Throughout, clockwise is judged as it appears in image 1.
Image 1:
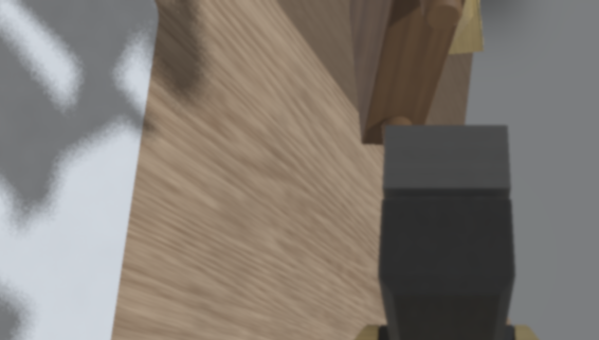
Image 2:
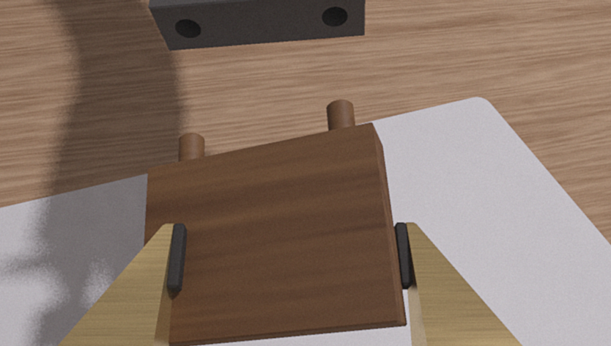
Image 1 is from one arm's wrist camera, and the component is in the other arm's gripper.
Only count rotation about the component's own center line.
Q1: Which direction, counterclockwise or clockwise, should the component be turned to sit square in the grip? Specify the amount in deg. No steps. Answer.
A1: 20° counterclockwise
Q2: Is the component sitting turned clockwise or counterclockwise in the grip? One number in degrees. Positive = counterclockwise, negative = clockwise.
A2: -20
